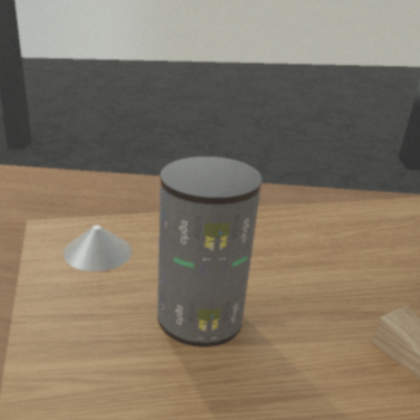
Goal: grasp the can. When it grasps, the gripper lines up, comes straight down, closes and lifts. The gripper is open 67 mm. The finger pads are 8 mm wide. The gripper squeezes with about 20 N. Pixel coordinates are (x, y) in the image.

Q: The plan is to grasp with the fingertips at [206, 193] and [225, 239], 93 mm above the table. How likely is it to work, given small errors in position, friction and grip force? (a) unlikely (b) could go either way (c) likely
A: b
